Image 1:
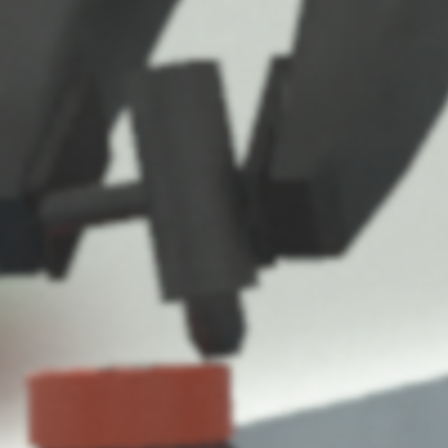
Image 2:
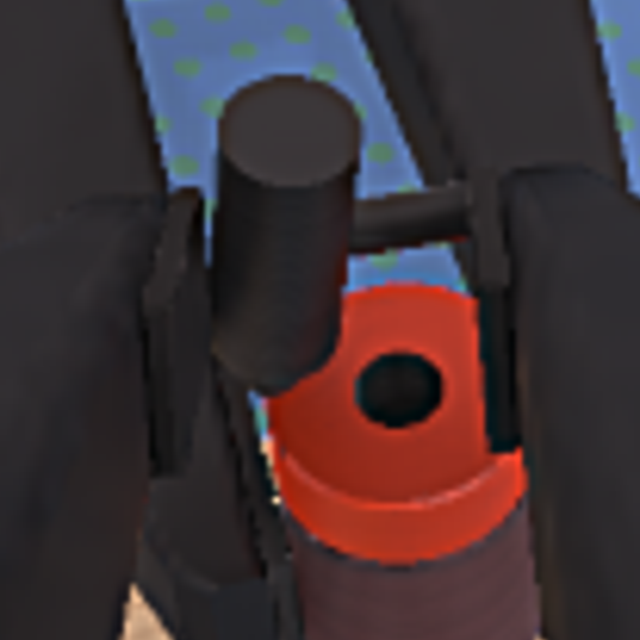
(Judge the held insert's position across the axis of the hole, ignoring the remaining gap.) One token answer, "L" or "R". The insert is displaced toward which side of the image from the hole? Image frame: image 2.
L
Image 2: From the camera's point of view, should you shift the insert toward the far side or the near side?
The near side
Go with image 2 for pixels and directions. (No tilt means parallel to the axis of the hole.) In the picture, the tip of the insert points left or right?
left
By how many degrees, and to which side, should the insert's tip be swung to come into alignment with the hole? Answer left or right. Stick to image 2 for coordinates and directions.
8 degrees, right
